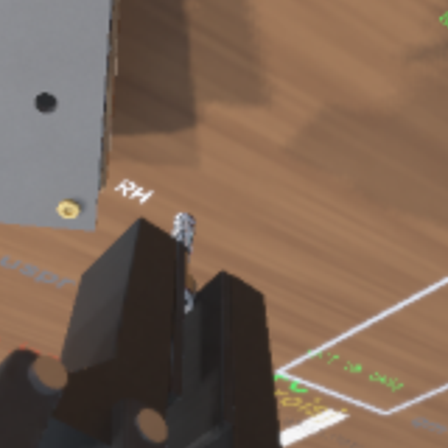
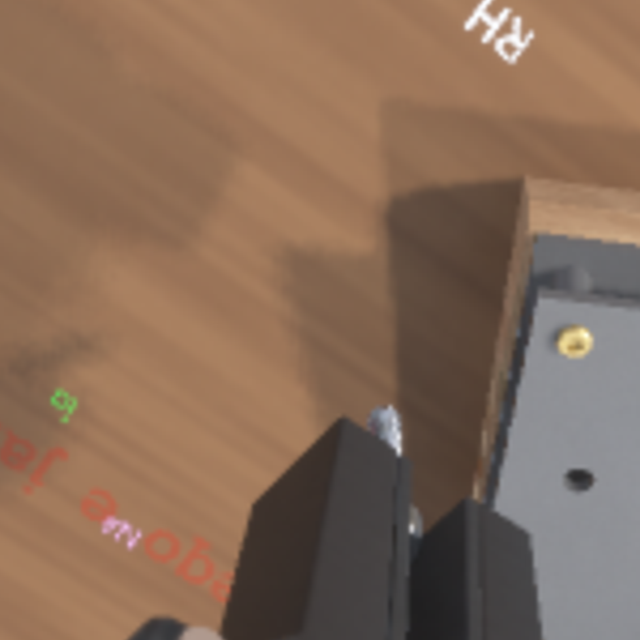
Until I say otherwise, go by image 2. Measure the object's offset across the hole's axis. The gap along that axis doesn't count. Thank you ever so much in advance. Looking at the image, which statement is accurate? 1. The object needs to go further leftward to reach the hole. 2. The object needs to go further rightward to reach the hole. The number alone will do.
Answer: 2

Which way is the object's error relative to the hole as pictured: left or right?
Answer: Left

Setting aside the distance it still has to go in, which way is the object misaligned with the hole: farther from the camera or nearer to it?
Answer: Nearer

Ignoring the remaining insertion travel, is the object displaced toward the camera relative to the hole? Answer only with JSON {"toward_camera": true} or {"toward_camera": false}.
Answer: {"toward_camera": true}
